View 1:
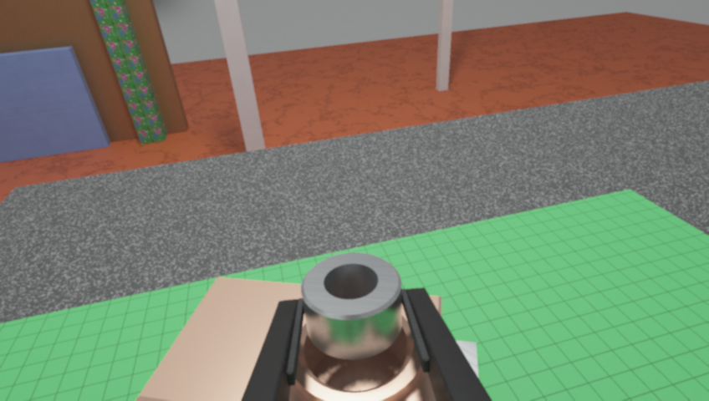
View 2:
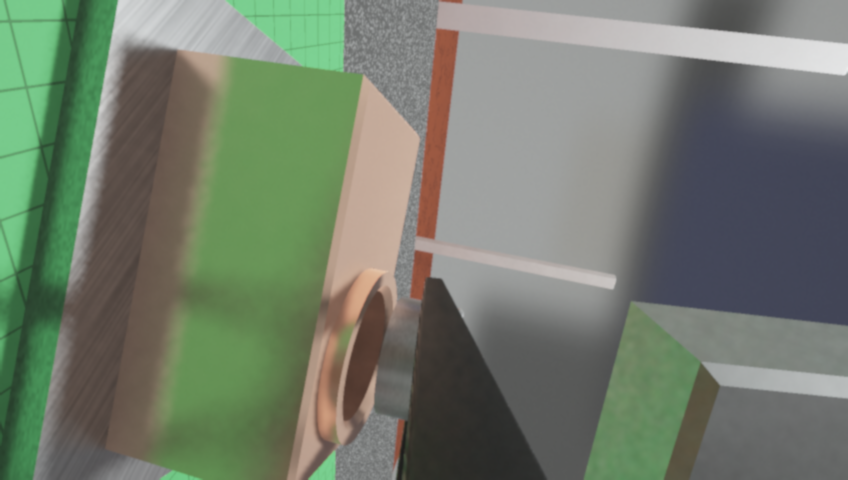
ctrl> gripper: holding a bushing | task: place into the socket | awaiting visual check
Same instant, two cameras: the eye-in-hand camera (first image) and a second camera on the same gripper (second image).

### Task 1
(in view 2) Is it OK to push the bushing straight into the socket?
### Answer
Not yet. Swing the bushing's rear end 2 deg toward the viewer, pivoting on its leading end. Shift the bushing 2.0 mm toward the bottom of the picture and 4.0 mm toward the viewer. Then guide it straight in.
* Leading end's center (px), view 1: (354, 320)
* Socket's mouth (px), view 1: (355, 339)
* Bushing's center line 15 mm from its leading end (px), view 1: (351, 288)
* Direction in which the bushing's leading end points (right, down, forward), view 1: [0.06, 0.87, 0.49]
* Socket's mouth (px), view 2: (370, 355)
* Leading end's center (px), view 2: (391, 353)
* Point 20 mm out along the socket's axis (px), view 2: (437, 372)
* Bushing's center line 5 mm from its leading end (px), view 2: (407, 357)
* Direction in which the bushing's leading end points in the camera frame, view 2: [-0.97, -0.18, 0.14]
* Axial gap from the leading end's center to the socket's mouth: 4.8 mm
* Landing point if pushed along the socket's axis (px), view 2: (375, 350)
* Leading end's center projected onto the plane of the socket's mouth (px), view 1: (355, 329)
